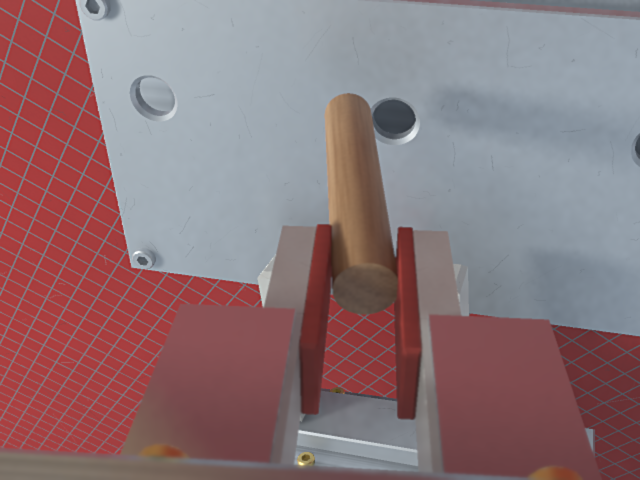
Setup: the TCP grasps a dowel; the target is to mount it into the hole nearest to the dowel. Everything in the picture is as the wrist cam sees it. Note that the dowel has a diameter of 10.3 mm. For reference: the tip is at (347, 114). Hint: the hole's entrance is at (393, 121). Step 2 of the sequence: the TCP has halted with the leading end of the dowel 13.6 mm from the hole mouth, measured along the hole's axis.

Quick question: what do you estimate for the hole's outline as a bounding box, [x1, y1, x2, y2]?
[371, 101, 415, 141]

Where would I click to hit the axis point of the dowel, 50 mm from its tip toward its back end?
(362, 253)

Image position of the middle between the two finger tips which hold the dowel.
(363, 256)

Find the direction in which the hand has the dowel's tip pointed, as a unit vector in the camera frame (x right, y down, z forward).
[-0.01, -0.60, 0.80]

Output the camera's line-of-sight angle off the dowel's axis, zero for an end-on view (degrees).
27°

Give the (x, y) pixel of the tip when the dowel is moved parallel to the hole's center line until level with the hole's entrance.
(357, 88)

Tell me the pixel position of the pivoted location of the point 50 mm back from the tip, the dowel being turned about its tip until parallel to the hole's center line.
(299, 253)

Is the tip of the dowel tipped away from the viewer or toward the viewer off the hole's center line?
away

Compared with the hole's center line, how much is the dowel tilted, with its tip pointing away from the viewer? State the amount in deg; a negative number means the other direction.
3

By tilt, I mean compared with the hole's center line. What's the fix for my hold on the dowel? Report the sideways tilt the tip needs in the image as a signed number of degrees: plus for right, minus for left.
11°

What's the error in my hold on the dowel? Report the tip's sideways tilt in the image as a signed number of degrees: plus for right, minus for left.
-11°

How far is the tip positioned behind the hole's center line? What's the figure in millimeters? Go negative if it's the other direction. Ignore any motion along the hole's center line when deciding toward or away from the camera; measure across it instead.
-5.8

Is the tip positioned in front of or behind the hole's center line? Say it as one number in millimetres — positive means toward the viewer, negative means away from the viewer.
5.8

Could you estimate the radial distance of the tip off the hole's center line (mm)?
12.0 mm
